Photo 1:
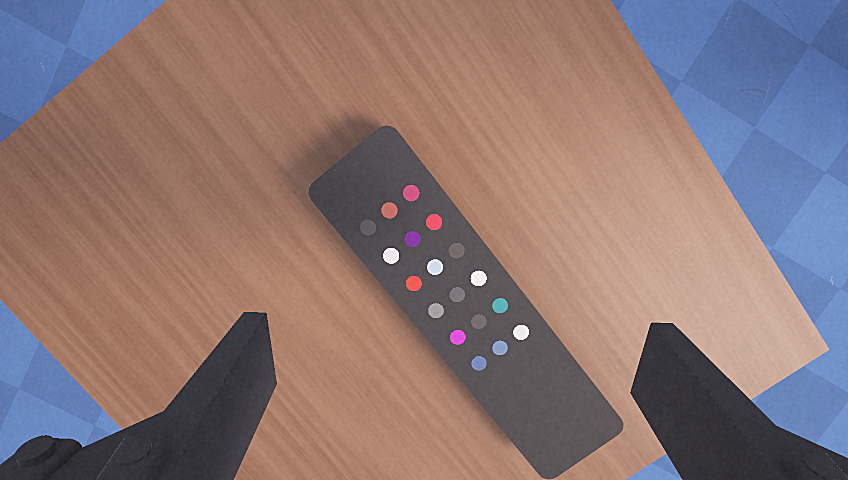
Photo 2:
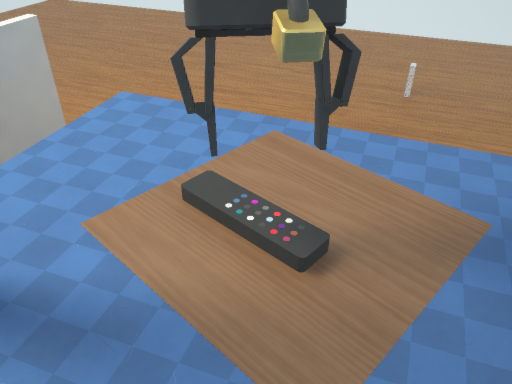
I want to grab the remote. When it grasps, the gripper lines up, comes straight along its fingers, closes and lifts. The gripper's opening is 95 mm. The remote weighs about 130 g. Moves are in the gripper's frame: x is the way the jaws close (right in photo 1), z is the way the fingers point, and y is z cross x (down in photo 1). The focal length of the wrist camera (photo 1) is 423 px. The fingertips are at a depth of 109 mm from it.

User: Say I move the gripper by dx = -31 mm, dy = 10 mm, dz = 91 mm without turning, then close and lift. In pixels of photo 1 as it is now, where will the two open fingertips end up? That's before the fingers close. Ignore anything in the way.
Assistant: (272, 238) and (477, 244)

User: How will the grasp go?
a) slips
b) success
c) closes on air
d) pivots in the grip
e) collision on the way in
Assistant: e

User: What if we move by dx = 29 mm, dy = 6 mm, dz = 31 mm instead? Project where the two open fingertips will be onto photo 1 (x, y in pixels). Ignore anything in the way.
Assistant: (392, 306) and (678, 314)

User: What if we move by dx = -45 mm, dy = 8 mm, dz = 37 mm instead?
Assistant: (181, 297) and (456, 304)

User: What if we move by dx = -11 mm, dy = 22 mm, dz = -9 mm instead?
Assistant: (229, 439) and (595, 448)

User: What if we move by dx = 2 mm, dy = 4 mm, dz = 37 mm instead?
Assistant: (315, 291) and (592, 298)

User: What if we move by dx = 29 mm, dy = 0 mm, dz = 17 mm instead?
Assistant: (391, 315) and (711, 323)

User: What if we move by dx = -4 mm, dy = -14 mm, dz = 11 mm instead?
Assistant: (266, 279) and (619, 288)

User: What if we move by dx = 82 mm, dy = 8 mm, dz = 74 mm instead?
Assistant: (524, 257) and (747, 264)
